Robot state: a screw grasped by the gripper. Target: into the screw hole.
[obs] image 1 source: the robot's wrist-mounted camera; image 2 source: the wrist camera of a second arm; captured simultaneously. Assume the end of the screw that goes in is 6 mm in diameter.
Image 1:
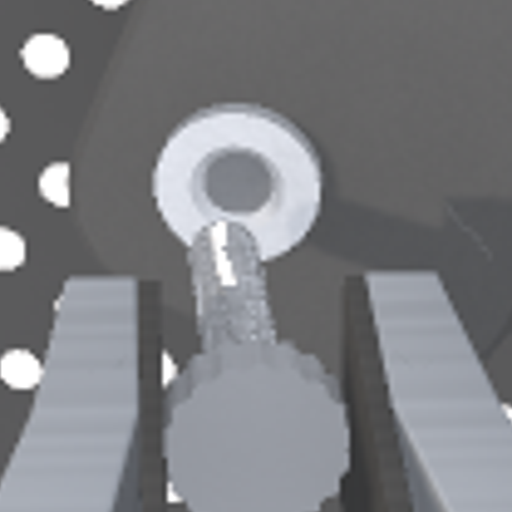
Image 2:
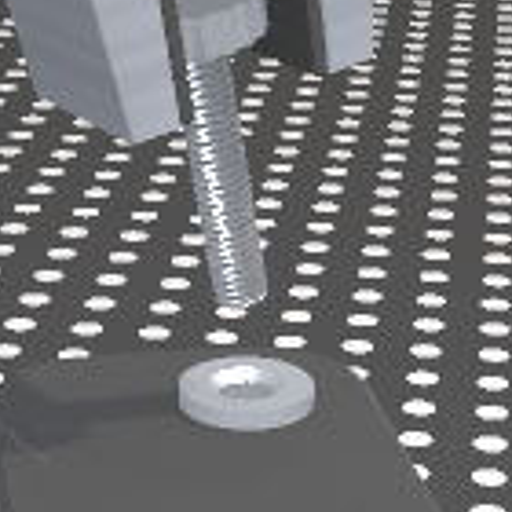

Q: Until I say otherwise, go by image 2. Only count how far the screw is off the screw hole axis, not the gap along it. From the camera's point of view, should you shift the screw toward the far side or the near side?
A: The near side

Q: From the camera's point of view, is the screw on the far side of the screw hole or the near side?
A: The far side

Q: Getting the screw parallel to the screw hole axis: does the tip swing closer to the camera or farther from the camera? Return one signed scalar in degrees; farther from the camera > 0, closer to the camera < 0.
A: -6.5

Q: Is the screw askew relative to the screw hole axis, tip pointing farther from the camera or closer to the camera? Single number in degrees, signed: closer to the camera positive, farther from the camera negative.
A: -6.5
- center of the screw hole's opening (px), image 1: (236, 189)
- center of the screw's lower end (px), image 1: (223, 248)
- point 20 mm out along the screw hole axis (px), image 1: (208, 294)
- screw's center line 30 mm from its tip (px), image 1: (253, 430)
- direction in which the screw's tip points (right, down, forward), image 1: [-0.03, -0.40, 0.92]
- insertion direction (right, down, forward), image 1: [0.17, -0.40, 0.90]
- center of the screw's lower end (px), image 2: (241, 295)
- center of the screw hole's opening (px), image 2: (246, 383)
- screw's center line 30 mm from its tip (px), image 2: (193, 20)
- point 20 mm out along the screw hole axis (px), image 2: (247, 206)
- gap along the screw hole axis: 9.8 mm
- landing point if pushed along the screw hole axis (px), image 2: (241, 380)
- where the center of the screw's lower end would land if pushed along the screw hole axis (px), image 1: (236, 199)
